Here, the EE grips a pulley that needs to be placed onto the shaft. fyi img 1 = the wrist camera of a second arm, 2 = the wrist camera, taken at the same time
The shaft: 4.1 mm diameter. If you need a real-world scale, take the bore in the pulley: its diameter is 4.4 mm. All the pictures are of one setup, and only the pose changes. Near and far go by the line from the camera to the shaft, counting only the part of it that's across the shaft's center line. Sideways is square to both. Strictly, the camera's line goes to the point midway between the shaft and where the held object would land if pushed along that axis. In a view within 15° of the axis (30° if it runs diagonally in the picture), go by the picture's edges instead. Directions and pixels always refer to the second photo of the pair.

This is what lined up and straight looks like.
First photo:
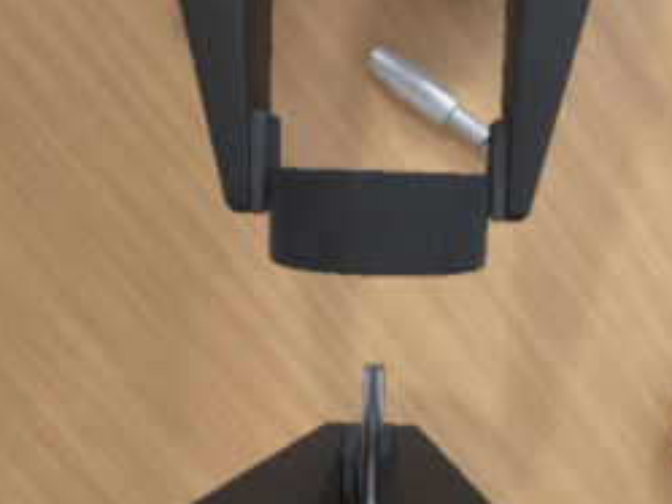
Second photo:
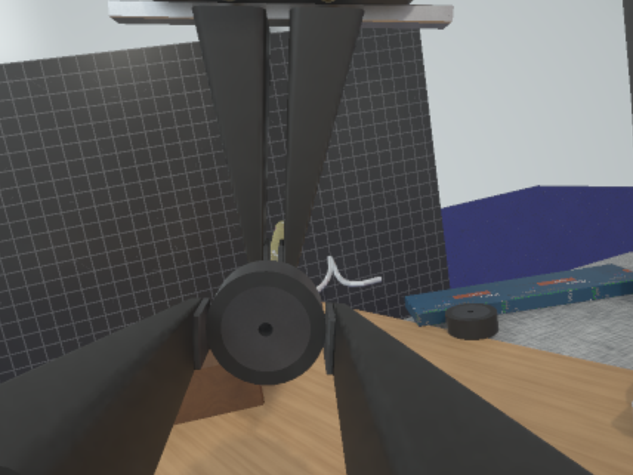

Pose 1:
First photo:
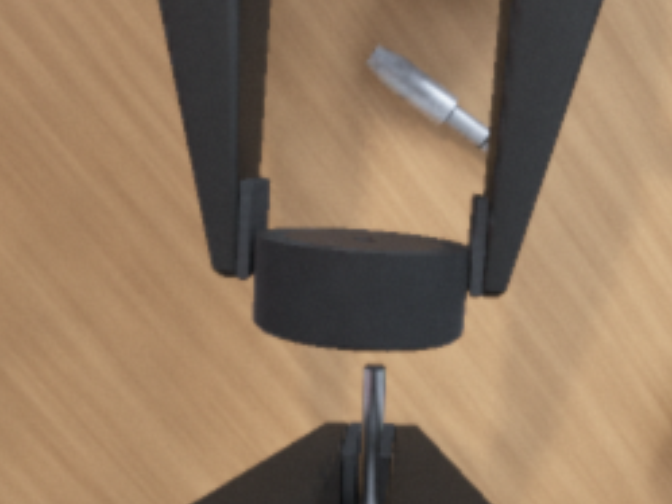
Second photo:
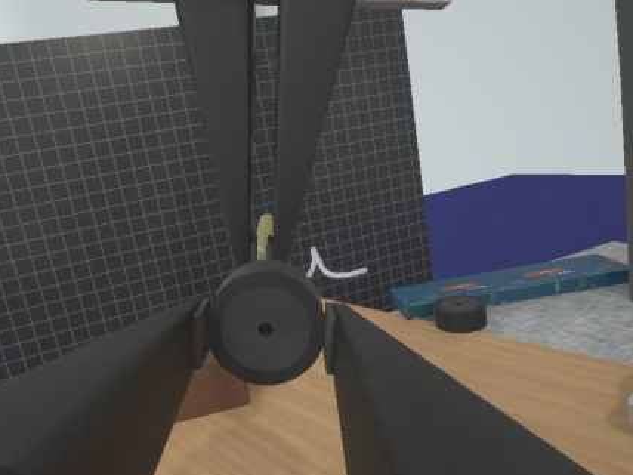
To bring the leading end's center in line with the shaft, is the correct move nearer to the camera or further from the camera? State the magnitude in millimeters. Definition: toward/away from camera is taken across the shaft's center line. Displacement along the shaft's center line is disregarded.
nearer, 2.6 mm

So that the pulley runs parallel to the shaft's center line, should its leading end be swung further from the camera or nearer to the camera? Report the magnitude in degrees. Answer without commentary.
nearer, 1°

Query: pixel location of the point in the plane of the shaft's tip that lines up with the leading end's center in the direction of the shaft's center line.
(268,307)

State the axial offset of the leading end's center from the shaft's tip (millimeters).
5.6 mm

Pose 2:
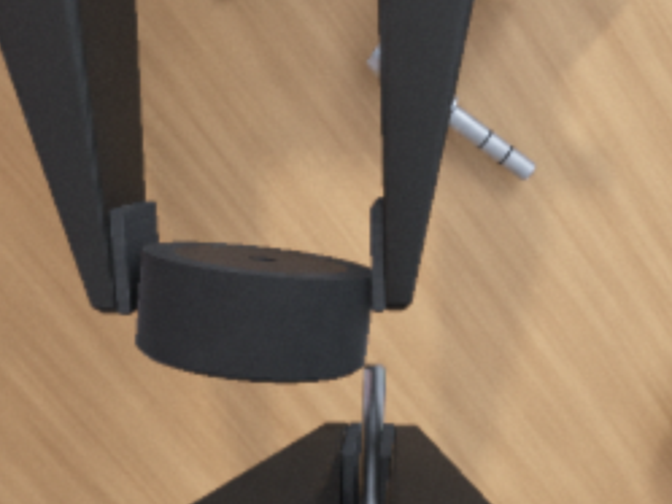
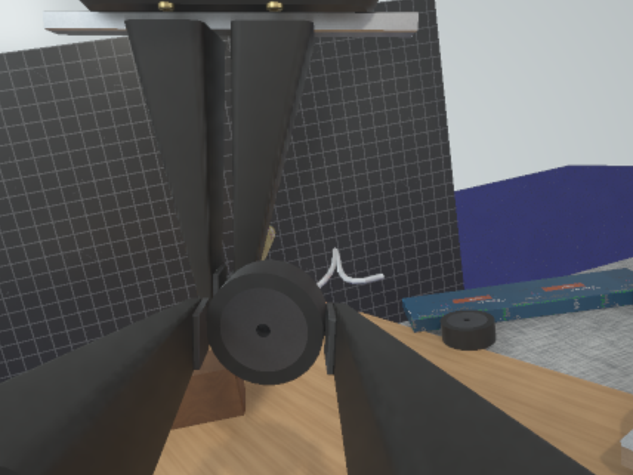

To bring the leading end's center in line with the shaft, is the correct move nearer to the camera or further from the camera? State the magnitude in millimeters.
further, 15.1 mm

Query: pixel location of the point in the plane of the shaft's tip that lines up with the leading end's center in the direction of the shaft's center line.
(273,308)

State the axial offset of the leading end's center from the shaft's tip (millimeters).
2.9 mm

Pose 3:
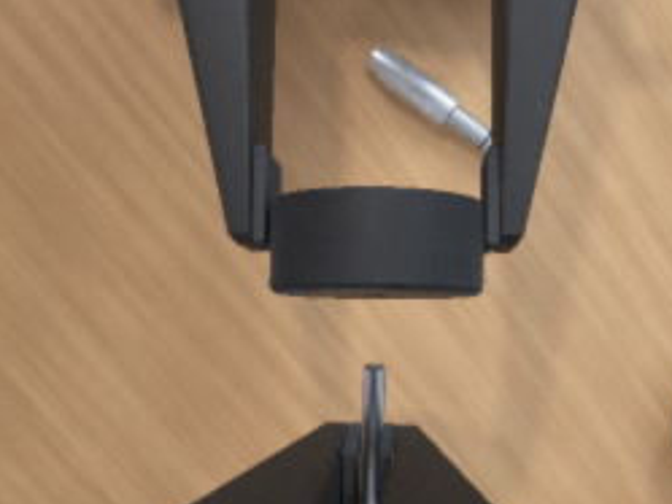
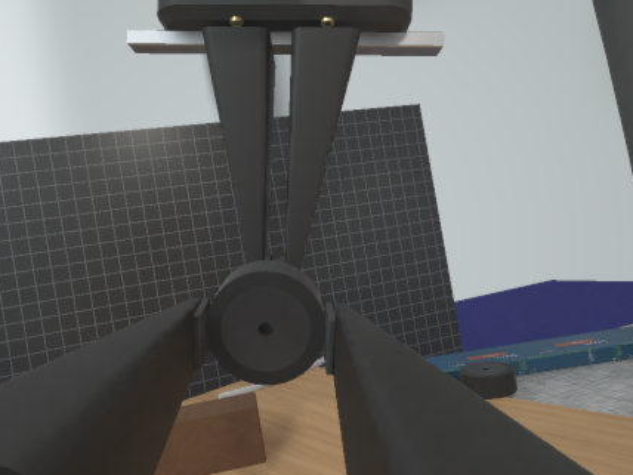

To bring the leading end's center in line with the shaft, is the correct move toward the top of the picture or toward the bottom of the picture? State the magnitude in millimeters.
up, 1.3 mm

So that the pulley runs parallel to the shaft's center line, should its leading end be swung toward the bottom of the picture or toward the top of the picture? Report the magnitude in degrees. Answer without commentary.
down, 11°

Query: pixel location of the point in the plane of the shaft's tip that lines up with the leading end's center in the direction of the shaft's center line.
(271,308)

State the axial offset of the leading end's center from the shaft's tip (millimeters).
11.7 mm

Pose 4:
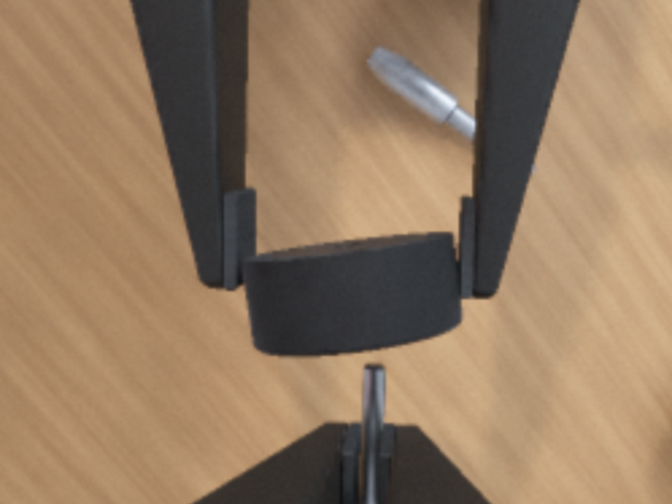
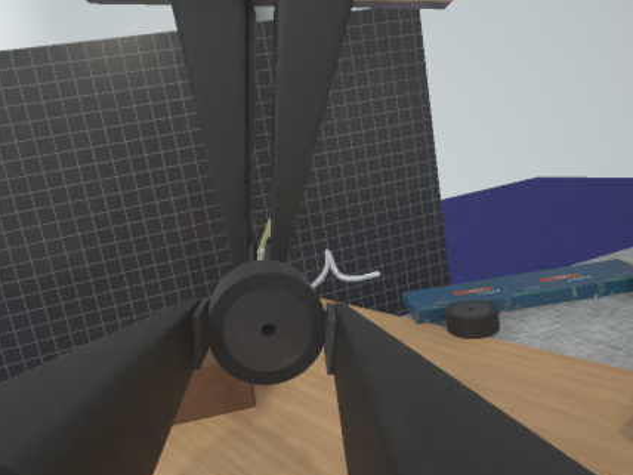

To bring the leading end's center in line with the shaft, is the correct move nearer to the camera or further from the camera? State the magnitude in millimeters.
nearer, 1.6 mm

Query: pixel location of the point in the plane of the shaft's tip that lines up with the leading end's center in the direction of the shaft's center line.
(264,307)

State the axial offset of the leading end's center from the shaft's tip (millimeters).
4.6 mm

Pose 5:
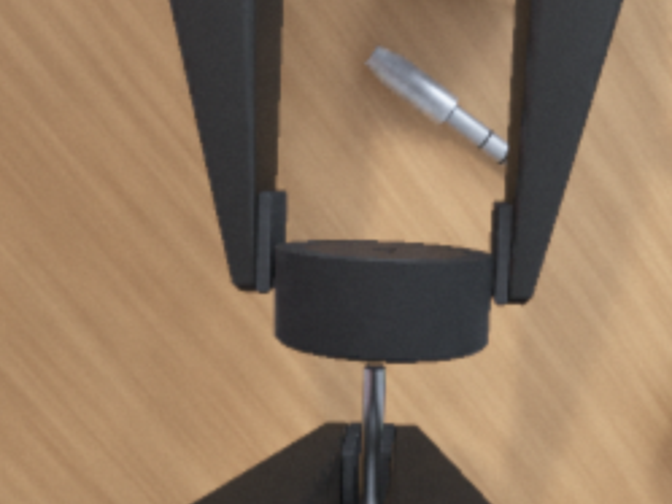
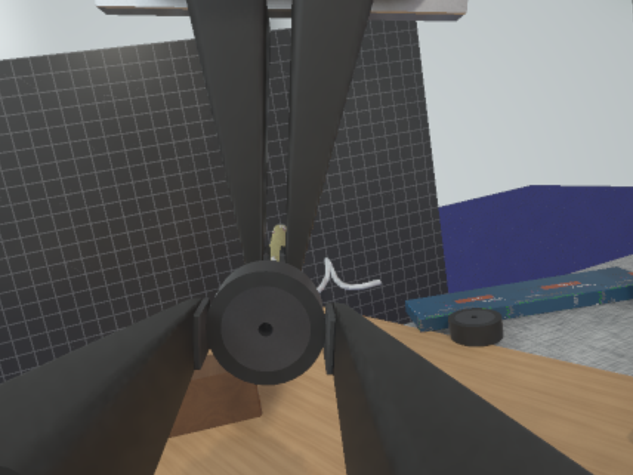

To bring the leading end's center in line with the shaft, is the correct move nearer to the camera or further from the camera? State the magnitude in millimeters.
further, 0.3 mm

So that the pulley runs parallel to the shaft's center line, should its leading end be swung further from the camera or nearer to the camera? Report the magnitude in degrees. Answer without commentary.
0°

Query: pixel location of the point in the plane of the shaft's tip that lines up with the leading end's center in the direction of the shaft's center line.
(269,308)

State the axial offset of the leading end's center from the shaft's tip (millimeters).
4.2 mm
